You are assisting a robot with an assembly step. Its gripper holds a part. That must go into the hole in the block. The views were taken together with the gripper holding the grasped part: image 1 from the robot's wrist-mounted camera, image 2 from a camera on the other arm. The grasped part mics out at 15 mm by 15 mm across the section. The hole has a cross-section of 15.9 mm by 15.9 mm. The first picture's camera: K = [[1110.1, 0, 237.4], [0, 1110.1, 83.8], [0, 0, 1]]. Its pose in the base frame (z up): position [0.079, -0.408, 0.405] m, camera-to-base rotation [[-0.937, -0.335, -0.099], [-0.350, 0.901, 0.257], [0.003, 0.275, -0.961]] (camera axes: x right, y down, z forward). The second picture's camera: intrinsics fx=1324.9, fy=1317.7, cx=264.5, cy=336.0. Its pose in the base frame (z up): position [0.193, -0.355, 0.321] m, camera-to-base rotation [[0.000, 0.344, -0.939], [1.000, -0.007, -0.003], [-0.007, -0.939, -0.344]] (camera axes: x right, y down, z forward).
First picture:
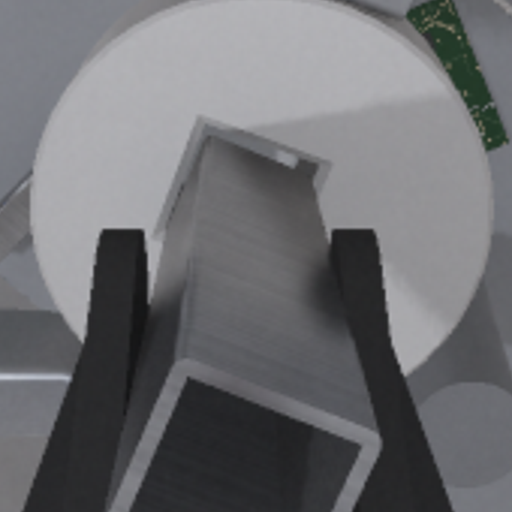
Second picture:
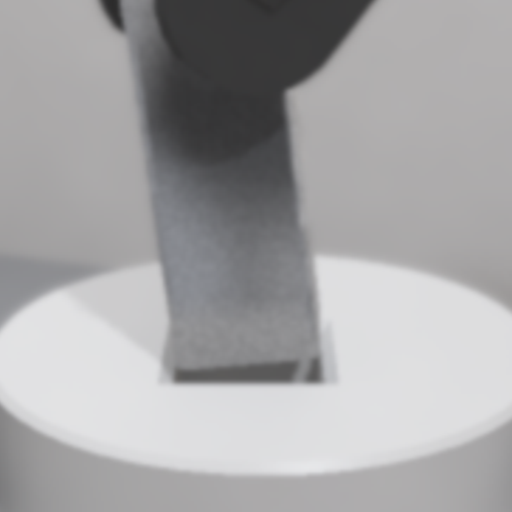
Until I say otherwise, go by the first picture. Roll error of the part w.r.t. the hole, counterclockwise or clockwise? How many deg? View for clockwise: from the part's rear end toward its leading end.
2° clockwise
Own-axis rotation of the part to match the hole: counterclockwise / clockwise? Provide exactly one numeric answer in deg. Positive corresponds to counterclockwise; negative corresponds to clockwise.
2
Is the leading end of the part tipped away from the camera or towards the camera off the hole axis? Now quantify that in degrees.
6° away
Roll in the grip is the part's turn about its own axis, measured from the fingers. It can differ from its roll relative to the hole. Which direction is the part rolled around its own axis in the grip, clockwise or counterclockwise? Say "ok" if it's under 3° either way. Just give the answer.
clockwise
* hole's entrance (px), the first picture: [240, 201]
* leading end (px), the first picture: [238, 207]
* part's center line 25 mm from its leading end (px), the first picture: [238, 271]
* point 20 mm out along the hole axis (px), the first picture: [236, 267]
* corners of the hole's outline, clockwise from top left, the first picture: [204, 126], [320, 168], [275, 273], [163, 233]
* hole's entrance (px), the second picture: [249, 350]
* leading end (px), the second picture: [250, 336]
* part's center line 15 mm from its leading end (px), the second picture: [234, 203]
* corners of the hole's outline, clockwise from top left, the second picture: [180, 323], [319, 323], [325, 379], [170, 379]
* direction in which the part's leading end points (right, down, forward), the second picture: [0.11, 0.92, 0.38]
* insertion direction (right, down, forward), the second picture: [0.00, 0.93, 0.37]
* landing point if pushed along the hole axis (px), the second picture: [251, 351]
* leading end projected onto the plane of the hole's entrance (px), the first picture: [238, 202]
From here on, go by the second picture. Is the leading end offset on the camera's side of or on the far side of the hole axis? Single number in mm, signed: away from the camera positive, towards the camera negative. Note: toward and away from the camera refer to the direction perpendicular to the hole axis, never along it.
0
